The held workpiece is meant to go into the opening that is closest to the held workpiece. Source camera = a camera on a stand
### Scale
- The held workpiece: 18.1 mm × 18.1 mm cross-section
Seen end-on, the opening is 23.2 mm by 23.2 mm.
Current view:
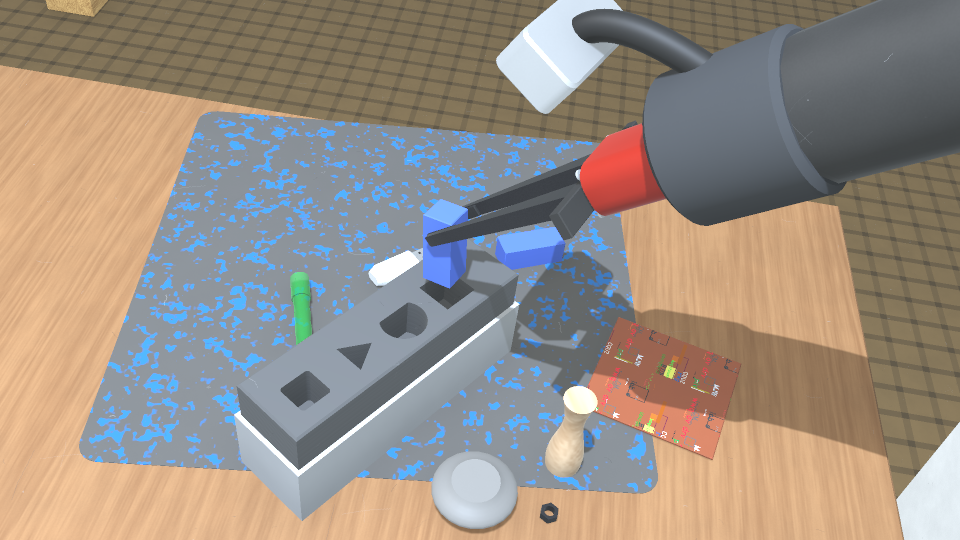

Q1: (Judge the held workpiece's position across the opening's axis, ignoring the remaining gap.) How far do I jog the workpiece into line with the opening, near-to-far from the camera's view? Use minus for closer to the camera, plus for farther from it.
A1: -1.8 mm

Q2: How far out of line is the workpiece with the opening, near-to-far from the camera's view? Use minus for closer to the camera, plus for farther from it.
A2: +1.8 mm

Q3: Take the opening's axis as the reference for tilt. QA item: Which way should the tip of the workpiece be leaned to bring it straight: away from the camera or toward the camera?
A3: The tip should be leaned 6° away from the camera.

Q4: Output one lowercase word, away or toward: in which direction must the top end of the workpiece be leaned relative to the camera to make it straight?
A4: toward

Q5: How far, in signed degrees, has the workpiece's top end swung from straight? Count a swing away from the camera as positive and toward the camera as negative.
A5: +6°

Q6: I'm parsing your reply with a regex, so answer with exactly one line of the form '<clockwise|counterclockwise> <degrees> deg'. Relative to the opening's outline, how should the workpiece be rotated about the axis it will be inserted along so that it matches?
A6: clockwise 12 deg

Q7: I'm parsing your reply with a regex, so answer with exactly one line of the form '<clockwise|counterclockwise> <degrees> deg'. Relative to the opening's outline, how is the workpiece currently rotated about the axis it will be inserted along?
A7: counterclockwise 12 deg

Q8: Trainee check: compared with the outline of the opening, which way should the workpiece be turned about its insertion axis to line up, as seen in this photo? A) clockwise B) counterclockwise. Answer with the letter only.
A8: A

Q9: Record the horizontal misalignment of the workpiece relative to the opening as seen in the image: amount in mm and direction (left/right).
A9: 2.4 mm left

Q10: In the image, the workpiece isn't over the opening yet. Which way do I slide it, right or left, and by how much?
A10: Right, 2.4 mm

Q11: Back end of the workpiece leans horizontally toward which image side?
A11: Left

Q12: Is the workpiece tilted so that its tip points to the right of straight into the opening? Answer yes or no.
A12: yes

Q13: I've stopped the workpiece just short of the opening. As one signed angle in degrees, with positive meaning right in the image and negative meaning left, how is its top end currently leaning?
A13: -3°
